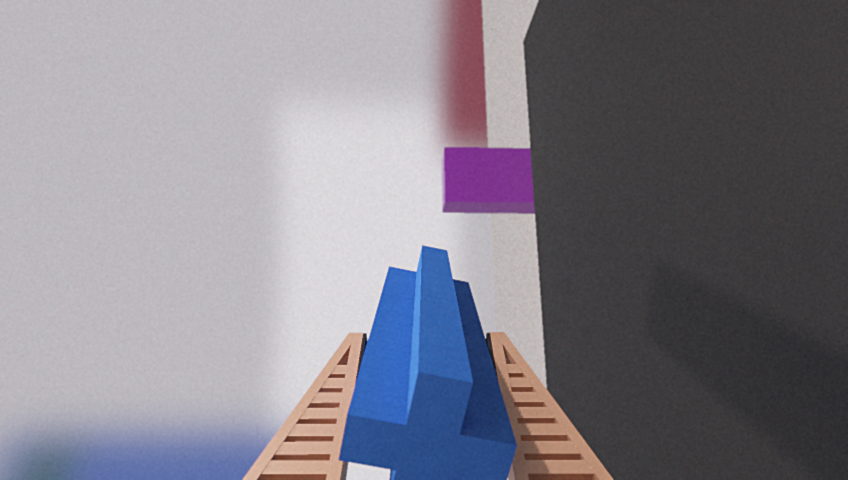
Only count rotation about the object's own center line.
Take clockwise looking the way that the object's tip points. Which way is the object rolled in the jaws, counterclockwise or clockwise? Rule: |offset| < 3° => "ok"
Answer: Clockwise
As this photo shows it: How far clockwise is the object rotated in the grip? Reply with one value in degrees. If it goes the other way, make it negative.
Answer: 12
